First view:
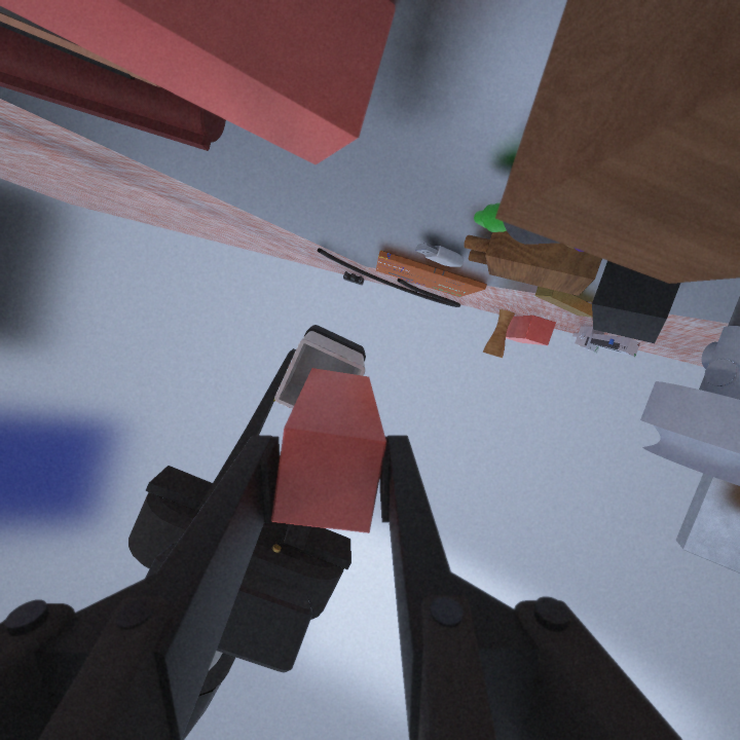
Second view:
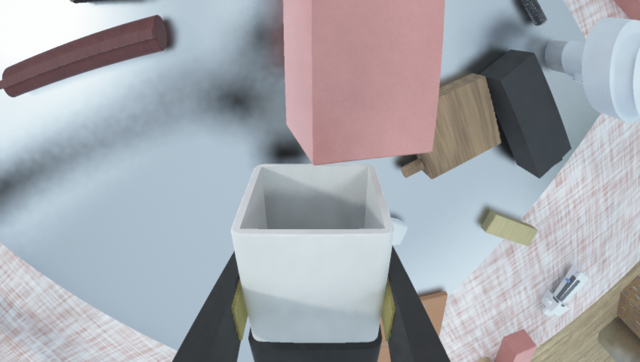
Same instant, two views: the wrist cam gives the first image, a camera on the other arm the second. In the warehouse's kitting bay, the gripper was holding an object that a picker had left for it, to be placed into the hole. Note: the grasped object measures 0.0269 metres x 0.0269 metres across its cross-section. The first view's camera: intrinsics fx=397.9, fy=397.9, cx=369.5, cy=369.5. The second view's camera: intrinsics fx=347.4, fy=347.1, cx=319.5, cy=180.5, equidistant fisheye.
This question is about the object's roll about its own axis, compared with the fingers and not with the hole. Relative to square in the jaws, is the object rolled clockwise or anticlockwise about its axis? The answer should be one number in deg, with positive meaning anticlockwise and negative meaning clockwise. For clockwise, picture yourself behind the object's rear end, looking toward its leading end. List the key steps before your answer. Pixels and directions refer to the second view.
Across its leading end, its midline runs from [299, 143] to [401, 133]
Square in the fingers, that would run from [302, 146] to [396, 131]
So it's rolled about 9° clockwise
Answer: -9

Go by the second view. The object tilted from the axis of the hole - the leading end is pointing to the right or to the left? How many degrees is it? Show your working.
Leading end at [353, 137]
30 mm back along its center line: [356, 8]
If it were straight, that would be at [356, 8]
The difference has a component of 0.6 px to the right
At about 4.67 px/mm, that's 0.6 / 4.67 = 0.1 mm
Its rear end leans asin(0.1 / 30) = 0° that way
Answer: 0°

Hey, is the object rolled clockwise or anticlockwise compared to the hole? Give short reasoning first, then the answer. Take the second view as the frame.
Across its leading end, its midline runs from [299, 143] to [401, 133]
Matched to the hole, that would run from [298, 137] to [406, 138]
So it's rolled about 16° anticlockwise
Answer: anticlockwise

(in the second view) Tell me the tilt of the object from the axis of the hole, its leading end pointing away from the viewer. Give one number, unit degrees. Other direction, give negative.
-1
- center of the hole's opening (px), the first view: [319, 384]
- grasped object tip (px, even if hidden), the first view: [336, 399]
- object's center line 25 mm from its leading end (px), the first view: [334, 415]
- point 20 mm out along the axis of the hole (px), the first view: [316, 394]
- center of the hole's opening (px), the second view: [313, 192]
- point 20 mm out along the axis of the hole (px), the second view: [312, 116]
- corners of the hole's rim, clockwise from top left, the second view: [261, 166], [368, 166], [385, 228], [239, 228]
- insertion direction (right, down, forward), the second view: [0.01, 0.89, 0.46]
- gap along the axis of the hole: 14.7 mm
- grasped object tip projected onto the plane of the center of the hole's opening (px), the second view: [351, 192]
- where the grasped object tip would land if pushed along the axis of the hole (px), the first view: [337, 391]

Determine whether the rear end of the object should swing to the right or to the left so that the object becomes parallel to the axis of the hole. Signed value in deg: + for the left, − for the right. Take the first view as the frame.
+1

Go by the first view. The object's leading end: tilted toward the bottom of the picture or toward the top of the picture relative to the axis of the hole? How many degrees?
1° down

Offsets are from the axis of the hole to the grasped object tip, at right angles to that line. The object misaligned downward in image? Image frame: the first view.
Yes
